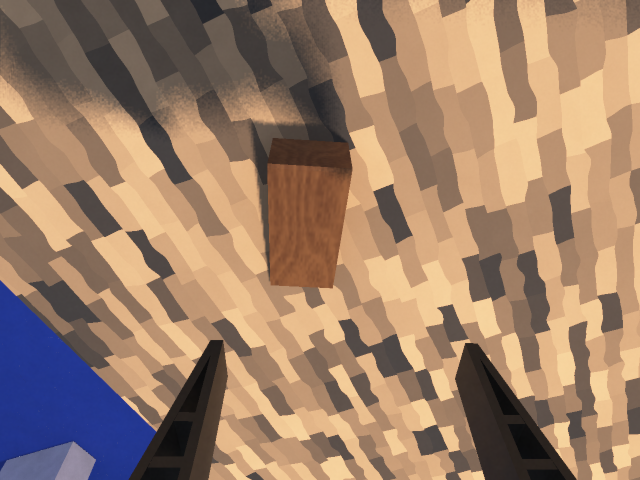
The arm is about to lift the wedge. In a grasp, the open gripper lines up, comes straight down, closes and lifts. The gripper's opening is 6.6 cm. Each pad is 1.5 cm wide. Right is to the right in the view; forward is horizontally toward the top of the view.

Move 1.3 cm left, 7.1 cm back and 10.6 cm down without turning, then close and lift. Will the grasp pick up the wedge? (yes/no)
no
